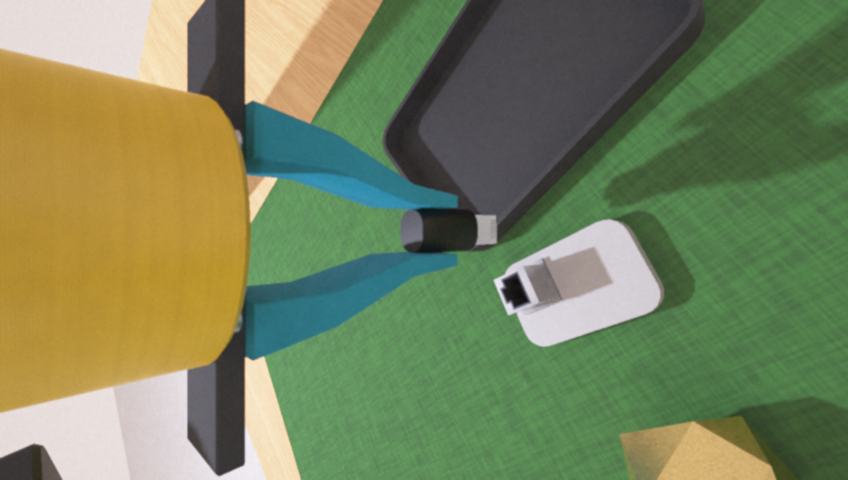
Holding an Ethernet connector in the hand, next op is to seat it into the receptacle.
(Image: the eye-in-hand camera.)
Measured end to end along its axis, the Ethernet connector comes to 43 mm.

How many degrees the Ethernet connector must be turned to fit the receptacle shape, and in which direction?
27° counterclockwise
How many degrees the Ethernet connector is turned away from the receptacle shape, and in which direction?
27° clockwise
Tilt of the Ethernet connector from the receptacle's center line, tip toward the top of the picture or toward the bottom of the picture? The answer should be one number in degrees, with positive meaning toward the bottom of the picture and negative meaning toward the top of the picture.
-1
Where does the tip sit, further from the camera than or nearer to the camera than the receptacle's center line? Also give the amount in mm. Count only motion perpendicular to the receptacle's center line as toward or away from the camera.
further, 5.1 mm
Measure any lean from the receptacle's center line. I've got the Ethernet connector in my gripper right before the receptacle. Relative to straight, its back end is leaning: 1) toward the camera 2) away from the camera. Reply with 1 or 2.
2
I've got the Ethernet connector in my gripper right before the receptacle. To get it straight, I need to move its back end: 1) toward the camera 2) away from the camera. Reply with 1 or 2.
1
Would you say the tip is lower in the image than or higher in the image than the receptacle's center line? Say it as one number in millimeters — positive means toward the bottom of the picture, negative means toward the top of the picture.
-26.3
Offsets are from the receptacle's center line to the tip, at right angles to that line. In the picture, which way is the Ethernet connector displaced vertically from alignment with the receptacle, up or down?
Up
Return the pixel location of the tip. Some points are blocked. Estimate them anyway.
(490, 229)
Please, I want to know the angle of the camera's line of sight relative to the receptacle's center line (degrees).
29°
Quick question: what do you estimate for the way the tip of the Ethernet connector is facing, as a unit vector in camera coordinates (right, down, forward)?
[0.75, -0.02, 0.66]
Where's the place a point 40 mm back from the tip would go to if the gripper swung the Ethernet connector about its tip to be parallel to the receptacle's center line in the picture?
(428, 226)
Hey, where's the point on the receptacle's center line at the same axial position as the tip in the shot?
(507, 292)
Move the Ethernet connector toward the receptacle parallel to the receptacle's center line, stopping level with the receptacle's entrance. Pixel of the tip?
(499, 229)
